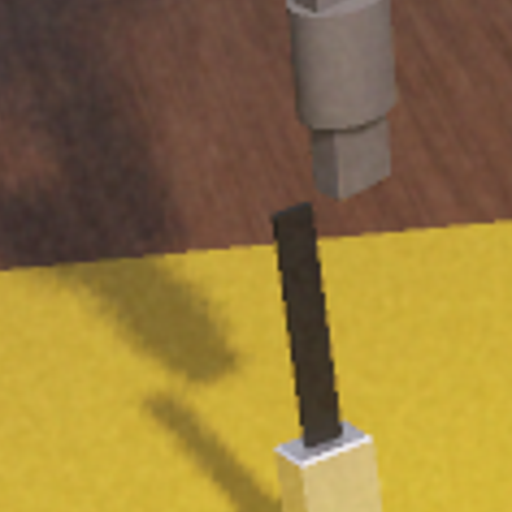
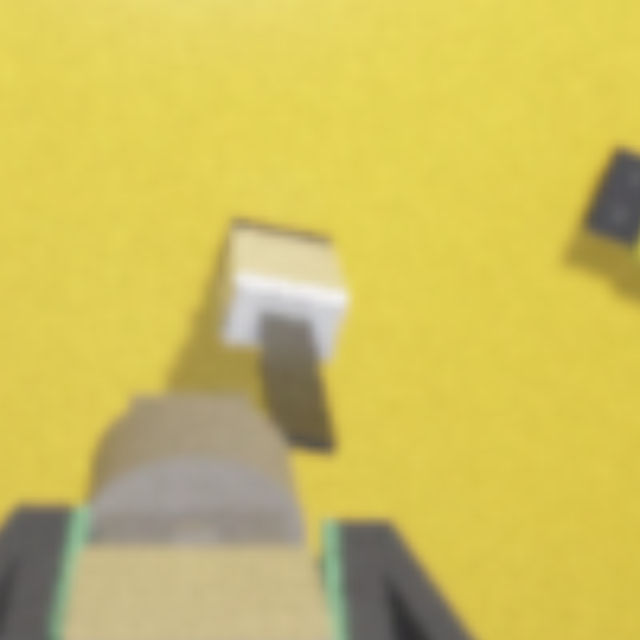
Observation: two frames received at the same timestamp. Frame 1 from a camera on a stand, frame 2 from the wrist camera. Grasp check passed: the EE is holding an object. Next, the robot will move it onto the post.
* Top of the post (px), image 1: (291, 209)
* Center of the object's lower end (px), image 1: (353, 183)
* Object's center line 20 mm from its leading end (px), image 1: (344, 82)
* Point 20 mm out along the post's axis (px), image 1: (277, 105)
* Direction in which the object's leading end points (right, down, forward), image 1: [0.00, 0.84, 0.54]
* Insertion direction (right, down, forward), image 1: [0.05, 0.87, 0.49]
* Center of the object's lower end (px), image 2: (189, 423)
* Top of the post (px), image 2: (303, 445)
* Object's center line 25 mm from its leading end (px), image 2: (191, 495)
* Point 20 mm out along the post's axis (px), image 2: (314, 518)
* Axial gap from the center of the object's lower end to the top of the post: 1.0 mm
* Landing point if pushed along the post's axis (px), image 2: (189, 420)
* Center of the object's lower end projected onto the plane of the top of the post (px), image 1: (353, 188)
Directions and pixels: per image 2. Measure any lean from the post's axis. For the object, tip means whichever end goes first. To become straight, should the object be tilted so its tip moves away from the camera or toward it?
It should be tilted so its tip moves toward the camera.
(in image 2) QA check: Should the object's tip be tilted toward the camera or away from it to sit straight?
The tip should be tilted 5° toward the camera.
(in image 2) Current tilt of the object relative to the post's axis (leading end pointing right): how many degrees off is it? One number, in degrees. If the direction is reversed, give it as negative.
-1
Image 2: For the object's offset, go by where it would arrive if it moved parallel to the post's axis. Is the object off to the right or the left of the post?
It's off to the left.
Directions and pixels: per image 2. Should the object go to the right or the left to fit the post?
It should go to the right.
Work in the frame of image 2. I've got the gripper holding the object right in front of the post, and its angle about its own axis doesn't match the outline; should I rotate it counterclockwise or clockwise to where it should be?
Rotate it 13° clockwise.
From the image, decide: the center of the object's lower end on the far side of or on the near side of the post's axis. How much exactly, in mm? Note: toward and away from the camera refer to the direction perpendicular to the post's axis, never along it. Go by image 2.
3.8 mm to the near side
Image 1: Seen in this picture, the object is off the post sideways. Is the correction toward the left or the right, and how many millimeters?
Toward the left, 11.2 mm
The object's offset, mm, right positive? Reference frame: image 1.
11.2 mm
